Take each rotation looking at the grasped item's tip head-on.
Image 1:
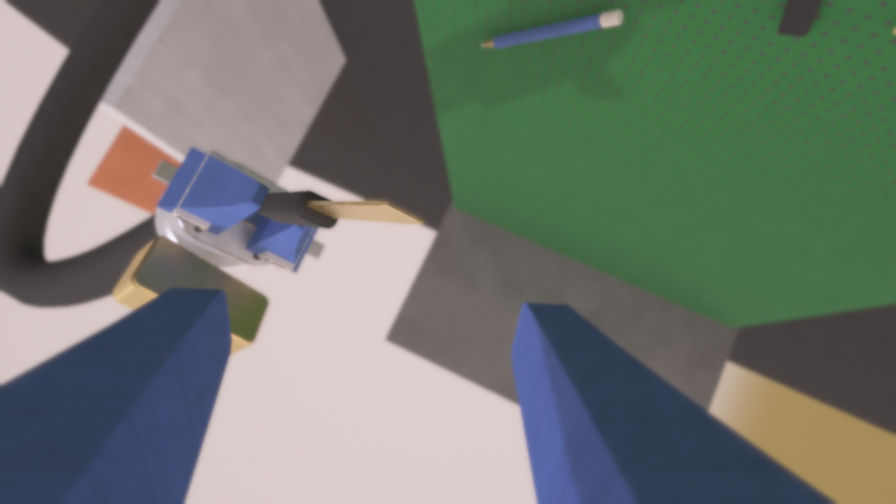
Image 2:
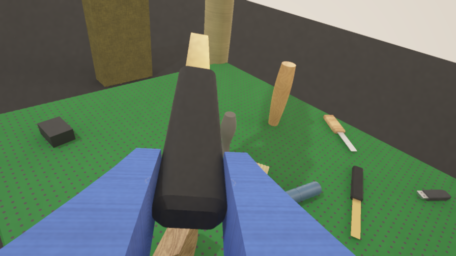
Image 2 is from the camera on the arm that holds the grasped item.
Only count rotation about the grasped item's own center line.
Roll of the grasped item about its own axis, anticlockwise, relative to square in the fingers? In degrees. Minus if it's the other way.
4
